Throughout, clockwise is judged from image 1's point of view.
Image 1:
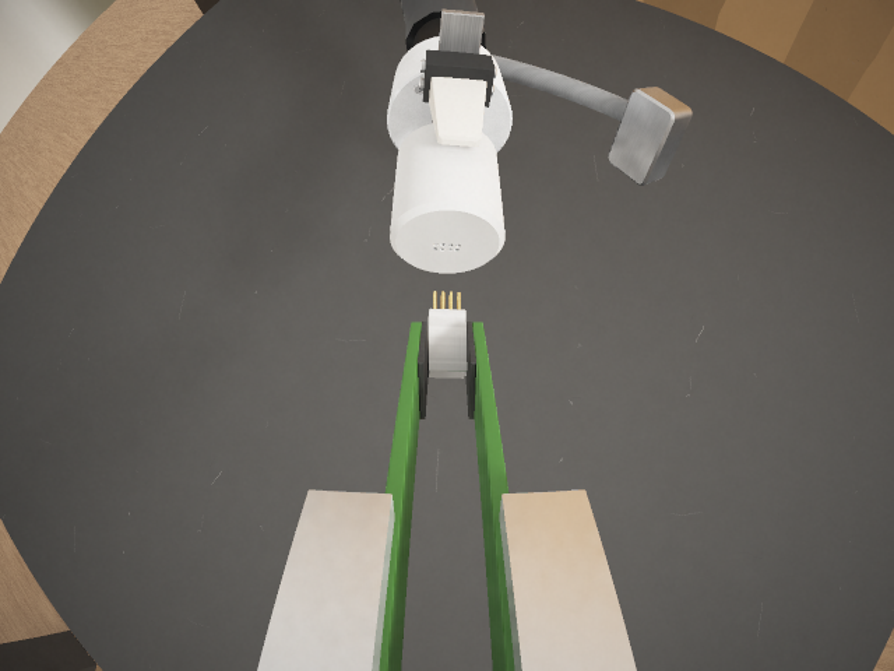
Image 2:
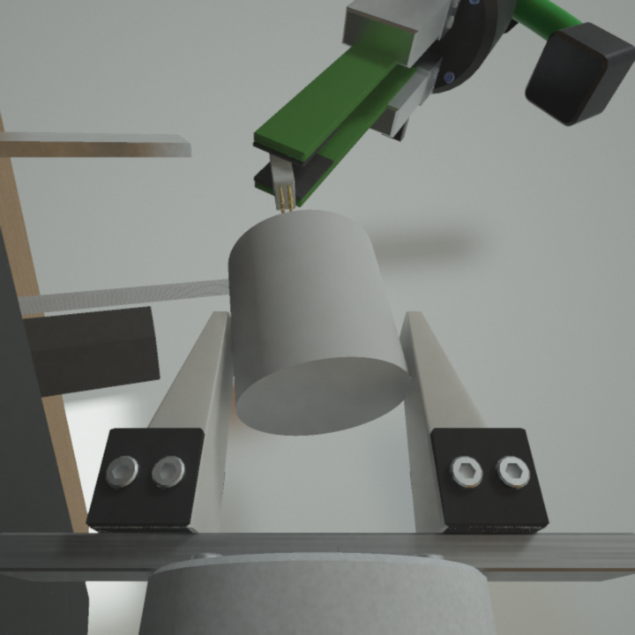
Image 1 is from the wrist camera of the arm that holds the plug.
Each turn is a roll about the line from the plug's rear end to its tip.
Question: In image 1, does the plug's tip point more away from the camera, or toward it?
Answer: away
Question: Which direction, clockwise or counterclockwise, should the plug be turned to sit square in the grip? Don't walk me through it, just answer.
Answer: counterclockwise
